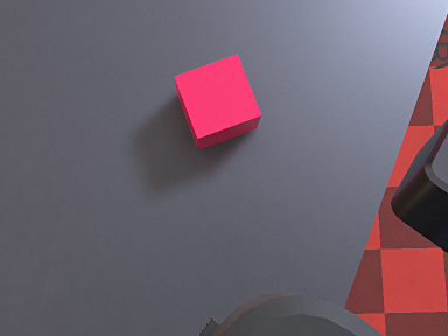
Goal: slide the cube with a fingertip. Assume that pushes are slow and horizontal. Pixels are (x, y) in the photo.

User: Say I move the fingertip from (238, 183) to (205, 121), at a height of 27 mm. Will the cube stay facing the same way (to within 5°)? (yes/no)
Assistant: no
